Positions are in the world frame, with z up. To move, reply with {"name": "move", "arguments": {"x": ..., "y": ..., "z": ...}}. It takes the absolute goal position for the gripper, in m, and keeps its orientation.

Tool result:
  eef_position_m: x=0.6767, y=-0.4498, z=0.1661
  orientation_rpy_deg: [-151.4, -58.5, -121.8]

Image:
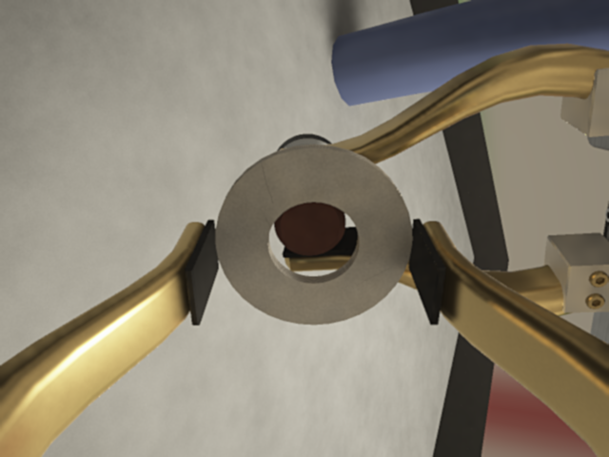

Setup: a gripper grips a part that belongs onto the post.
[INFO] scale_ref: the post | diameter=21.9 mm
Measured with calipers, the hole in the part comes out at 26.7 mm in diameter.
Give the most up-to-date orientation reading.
[-151.4, -58.5, -121.8]
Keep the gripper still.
{"name": "move", "arguments": {"x": 0.6767, "y": -0.4498, "z": 0.1661}}
